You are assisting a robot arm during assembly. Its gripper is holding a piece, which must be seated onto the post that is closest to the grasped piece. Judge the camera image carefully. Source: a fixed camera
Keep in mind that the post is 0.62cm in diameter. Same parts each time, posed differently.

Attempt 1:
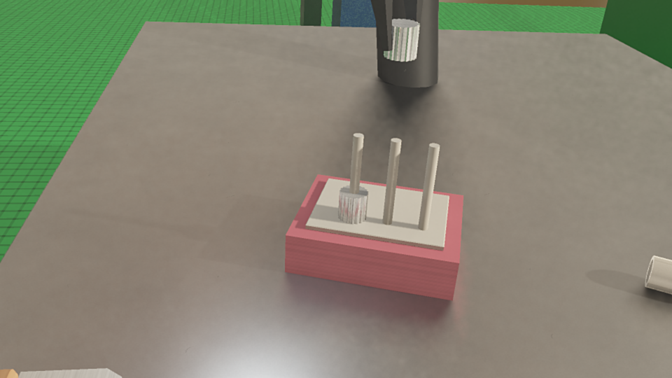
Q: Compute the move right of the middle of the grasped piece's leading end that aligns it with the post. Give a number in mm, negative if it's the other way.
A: 3

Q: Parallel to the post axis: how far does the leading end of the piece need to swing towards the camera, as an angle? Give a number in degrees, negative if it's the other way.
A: 1.9
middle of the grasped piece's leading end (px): (399, 56)

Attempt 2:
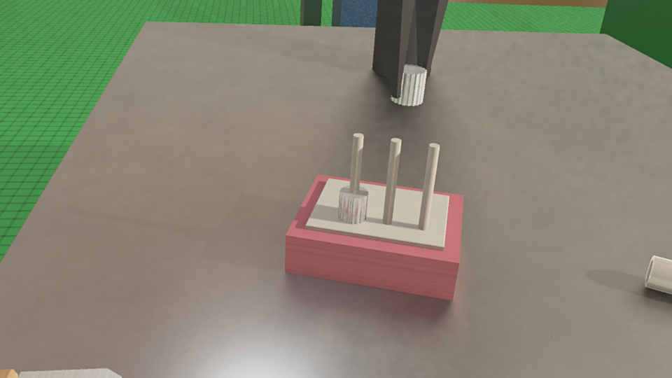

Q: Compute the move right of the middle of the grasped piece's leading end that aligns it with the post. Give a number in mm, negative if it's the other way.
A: -4

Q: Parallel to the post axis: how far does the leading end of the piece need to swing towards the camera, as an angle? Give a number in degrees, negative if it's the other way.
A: 0.6
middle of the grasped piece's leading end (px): (406, 100)

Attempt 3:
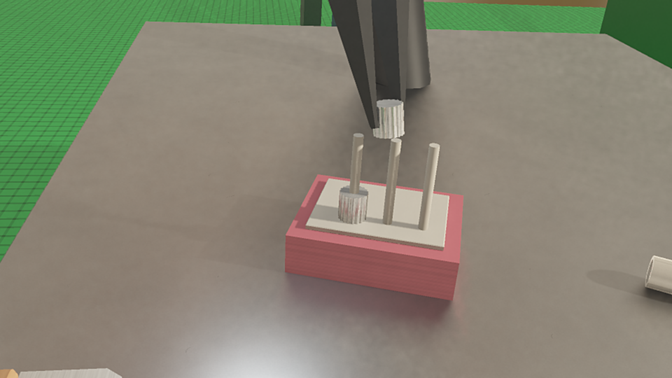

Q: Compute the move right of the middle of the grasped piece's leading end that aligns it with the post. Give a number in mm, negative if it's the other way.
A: 5

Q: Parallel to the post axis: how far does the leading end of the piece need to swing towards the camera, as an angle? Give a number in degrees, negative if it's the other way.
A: -4.9
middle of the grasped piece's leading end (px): (388, 133)

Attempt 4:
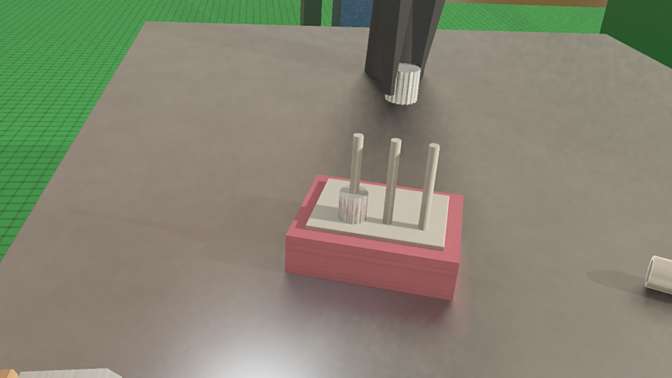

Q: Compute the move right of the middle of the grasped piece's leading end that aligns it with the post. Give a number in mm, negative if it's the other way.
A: 0

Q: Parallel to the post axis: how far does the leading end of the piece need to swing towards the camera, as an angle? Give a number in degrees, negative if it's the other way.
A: 0.0
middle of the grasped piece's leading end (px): (400, 98)

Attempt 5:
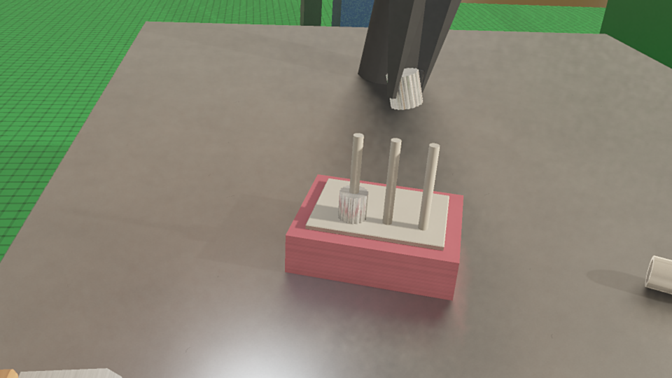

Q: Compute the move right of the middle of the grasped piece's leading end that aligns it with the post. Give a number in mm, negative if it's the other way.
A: -4

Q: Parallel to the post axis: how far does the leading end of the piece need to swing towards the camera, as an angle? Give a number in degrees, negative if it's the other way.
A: -1.9
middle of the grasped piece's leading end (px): (407, 104)

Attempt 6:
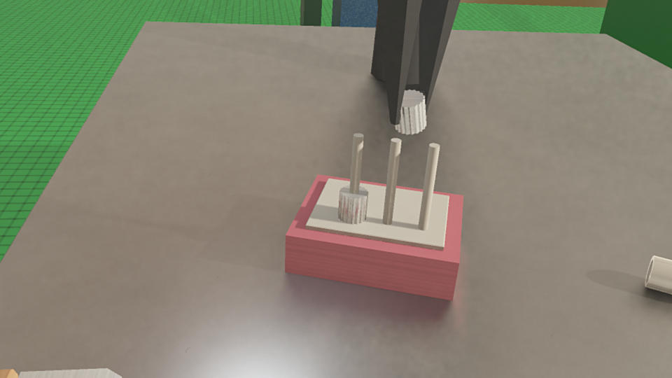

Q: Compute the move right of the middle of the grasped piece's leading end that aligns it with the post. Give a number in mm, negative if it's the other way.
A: -8

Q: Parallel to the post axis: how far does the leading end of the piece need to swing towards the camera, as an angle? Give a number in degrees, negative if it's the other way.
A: 13.9
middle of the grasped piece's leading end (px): (410, 125)
